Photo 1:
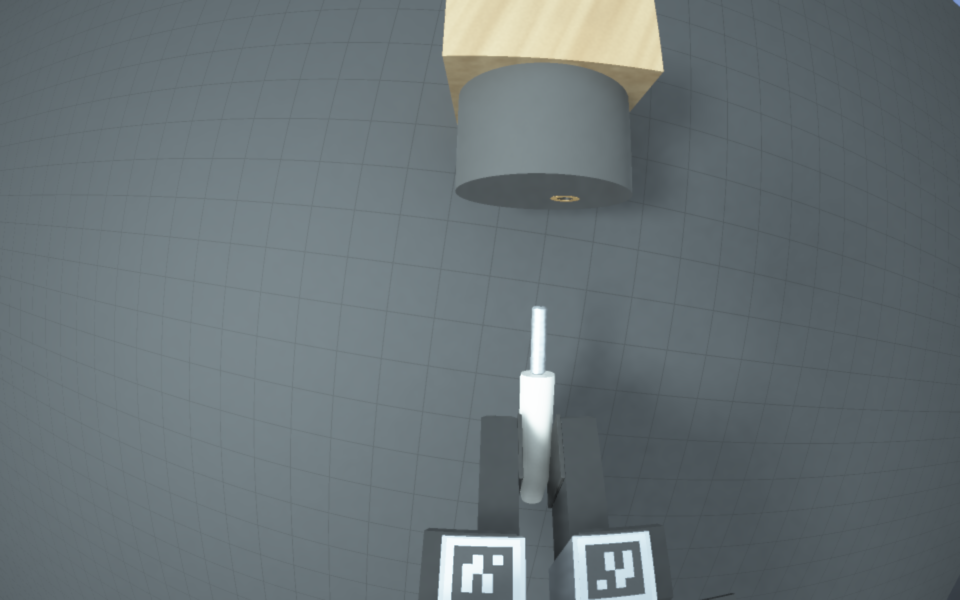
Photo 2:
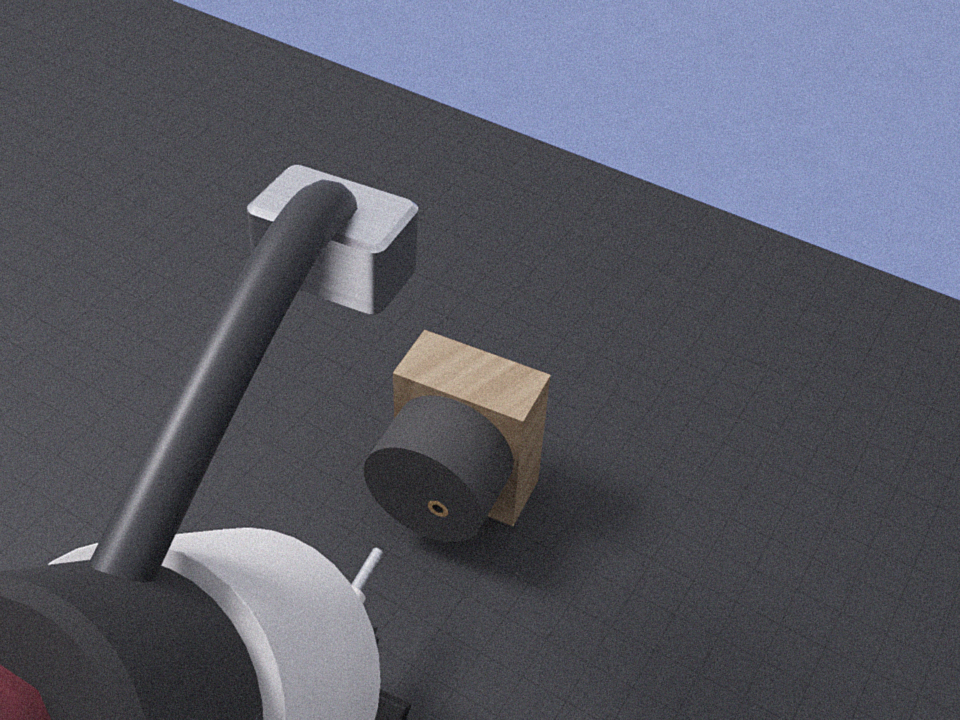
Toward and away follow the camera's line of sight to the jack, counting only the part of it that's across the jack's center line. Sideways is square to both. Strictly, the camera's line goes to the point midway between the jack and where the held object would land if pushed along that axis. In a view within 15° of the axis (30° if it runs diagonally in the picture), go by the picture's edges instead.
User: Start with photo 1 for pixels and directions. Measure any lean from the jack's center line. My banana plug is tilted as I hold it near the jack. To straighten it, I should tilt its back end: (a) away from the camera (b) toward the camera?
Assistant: b
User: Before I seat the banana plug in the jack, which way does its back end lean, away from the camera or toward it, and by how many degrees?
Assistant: Away from the camera, by 2 degrees.
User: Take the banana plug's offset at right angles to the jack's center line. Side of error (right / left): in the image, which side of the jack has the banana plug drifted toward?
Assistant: Left
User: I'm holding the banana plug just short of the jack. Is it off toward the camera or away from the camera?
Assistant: It's off toward the camera.
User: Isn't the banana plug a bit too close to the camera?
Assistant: Yes
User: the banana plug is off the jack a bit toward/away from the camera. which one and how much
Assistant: toward, 8.9 mm
